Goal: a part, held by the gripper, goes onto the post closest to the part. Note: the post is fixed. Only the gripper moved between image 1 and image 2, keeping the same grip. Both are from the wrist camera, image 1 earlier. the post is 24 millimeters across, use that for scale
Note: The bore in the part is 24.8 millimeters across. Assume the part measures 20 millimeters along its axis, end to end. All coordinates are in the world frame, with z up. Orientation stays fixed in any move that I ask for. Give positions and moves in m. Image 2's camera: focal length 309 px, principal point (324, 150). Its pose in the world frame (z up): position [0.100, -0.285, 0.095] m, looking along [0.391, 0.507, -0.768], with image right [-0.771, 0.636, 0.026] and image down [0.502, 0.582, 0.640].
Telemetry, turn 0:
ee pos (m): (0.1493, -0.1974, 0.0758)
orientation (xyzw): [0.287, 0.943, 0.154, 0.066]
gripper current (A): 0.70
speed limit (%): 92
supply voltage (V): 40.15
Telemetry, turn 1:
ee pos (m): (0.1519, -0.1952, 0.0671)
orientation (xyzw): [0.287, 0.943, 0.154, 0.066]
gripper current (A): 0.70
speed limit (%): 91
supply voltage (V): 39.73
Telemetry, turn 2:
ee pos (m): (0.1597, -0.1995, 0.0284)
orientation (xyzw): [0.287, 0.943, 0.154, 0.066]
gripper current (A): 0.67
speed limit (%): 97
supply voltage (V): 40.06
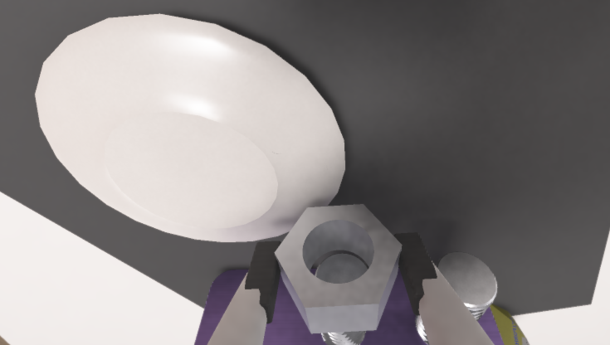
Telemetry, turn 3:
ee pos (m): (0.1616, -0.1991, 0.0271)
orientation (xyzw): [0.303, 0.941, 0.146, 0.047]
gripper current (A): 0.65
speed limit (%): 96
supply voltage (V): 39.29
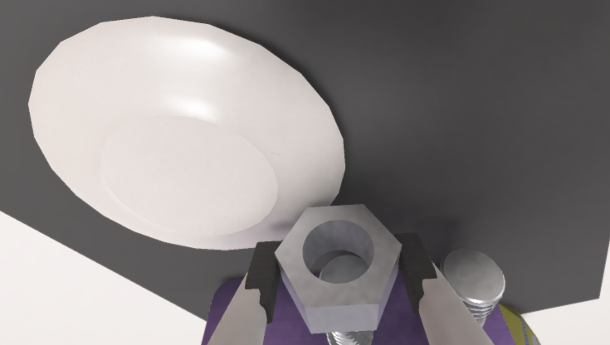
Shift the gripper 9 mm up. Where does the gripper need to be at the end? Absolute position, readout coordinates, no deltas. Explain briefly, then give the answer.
Now at (0.1616, -0.1991, 0.0271)
Move by (0.0000, 0.0000, 0.0090)
x: 0.1616 + 0.0000 = 0.1616
y: -0.1991 + 0.0000 = -0.1991
z: 0.0271 + 0.0090 = 0.0361
Final answer: (0.1616, -0.1991, 0.0361)
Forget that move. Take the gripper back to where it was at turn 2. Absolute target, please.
(0.1597, -0.1995, 0.0284)
